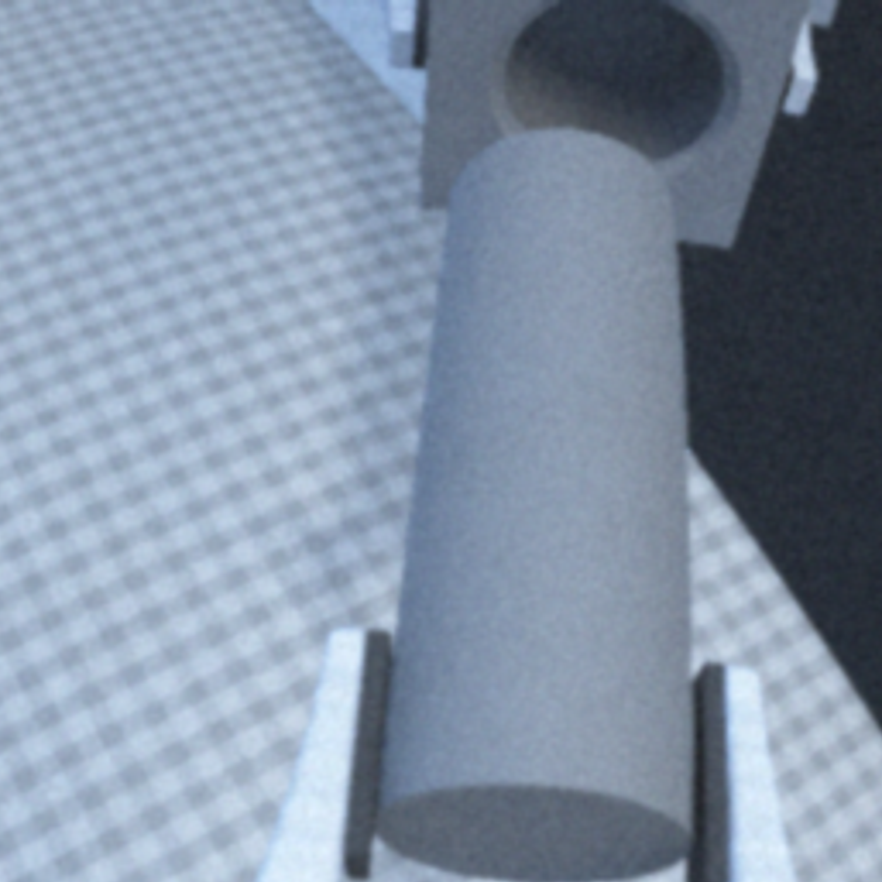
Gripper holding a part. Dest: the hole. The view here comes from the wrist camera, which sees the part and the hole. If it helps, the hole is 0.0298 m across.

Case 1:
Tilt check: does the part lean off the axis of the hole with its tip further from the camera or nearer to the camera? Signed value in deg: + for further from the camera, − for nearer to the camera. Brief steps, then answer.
If it were straight, the part would be seen about 38° from end-on
It's seen about 40° from end-on
Its tail end leans 40 - 38 = 2° further from the camera, so its tip points nearer to the camera
Answer: -2
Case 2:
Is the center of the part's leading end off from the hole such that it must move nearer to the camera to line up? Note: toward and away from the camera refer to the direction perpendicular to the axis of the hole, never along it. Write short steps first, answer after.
Tip at [561, 216], hole at [615, 91]
Gap along the axis ≈ 19.4 mm
Pushed straight in, it lands at [561, 135]
Its miss has a component of 43.8 px further from the camera
Scale that way ≈ 5.81 px/mm
Offset = 43.8 / 5.81 = 7.5 mm
Answer: yes
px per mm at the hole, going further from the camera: 6.0
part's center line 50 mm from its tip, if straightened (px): [556, 524]
